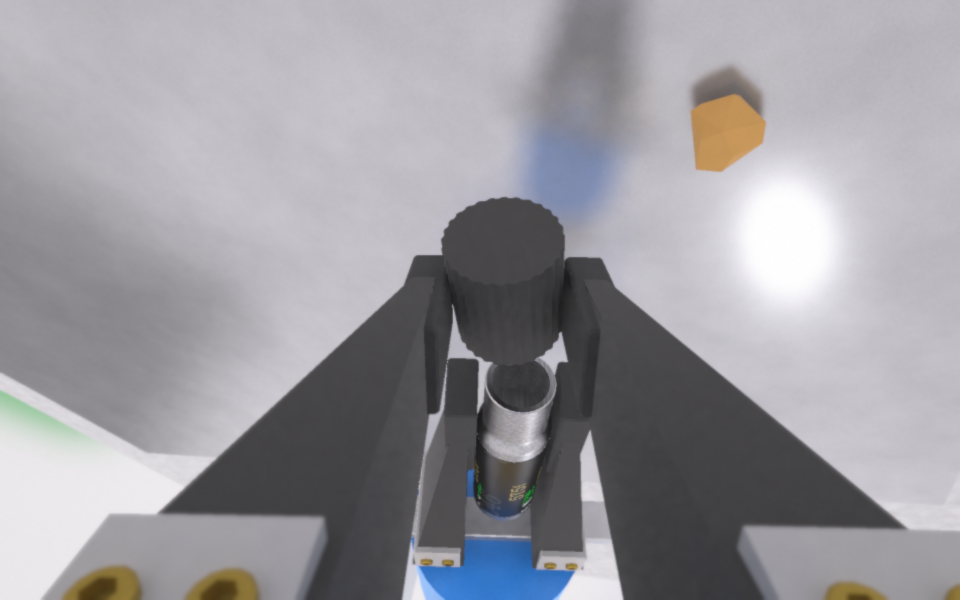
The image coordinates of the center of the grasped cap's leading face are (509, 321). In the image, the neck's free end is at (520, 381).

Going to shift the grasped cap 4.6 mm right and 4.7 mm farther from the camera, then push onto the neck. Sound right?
No. That move goes the wrong way. Tilt the grasped cap's tail end 7.0 deg right, pivoting on its leading end. Move the grasped cap 4.6 mm right and 4.7 mm closer to the camera. Then slide it straight on.
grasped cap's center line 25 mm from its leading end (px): (503, 248)
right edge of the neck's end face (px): (556, 386)
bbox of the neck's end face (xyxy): [485, 351, 556, 413]
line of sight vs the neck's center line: 31.1 deg
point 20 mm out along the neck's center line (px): (527, 336)
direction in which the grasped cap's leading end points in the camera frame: [0.09, 0.63, 0.77]
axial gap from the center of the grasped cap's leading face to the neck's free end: 18.4 mm
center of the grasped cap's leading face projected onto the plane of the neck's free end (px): (505, 363)
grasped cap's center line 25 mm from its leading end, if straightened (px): (518, 248)
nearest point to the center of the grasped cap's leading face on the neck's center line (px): (527, 340)
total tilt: 7.0 deg
